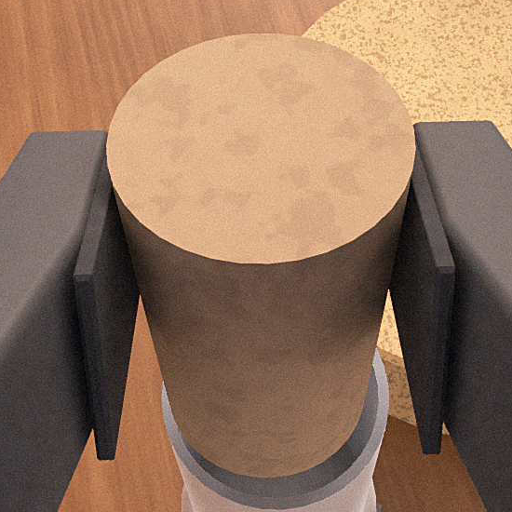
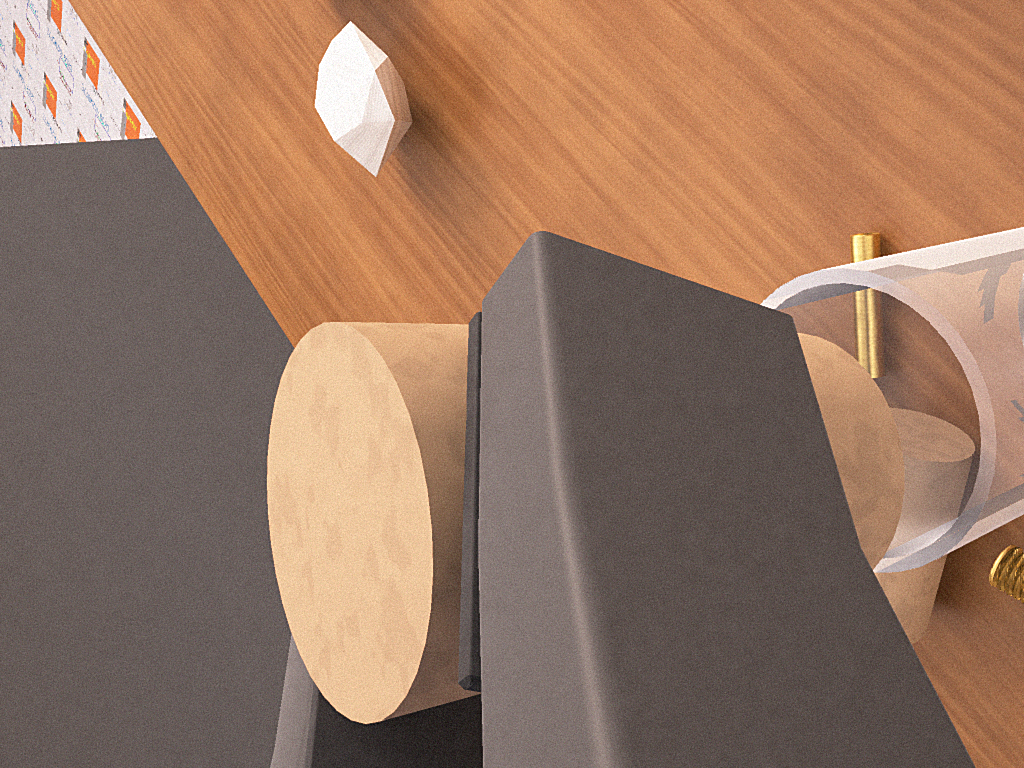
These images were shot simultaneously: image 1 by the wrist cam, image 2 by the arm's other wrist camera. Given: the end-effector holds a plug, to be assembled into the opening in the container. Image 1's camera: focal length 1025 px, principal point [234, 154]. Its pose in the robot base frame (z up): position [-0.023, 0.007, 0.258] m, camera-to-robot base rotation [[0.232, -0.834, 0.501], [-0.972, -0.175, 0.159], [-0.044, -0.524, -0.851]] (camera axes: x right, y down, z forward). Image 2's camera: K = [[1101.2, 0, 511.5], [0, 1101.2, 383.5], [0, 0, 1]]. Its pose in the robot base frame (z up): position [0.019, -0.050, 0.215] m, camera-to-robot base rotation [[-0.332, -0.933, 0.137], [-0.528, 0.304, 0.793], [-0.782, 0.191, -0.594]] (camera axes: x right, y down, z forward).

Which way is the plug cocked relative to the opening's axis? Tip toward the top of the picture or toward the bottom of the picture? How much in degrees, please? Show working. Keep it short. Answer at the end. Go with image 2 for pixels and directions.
Tip at [794, 464]
30 mm back along its center line: [518, 498]
If it were straight, that would be at [542, 558]
The difference has a component of 64.9 px toward the top of the picture
At about 13.29 px/mm, that's 64.9 / 13.29 = 4.9 mm
Its back end leans asin(4.9 / 30) = 9° that way, so its tip points toward the bottom of the picture
Final answer: 9 degrees down

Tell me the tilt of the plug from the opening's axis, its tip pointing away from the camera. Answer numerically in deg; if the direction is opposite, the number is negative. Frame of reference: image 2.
-2

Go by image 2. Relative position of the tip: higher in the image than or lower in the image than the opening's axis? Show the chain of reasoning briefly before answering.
Tip at [794, 464], opening at [847, 422]
Gap along the axis ≈ 8.7 mm
Pushed straight in, it lands at [851, 443]
Its miss has a component of 20.7 px toward the bottom of the picture
Scale that way ≈ 10.54 px/mm
Offset = 20.7 / 10.54 = 2.0 mm
Final answer: lower
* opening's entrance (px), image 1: [274, 392]
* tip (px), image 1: [266, 383]
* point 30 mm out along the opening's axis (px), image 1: [271, 299]
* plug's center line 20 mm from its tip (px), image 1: [263, 292]
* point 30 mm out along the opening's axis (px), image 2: [621, 502]
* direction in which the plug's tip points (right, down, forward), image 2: [0.84, -0.05, 0.54]
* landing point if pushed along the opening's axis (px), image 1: [267, 405]
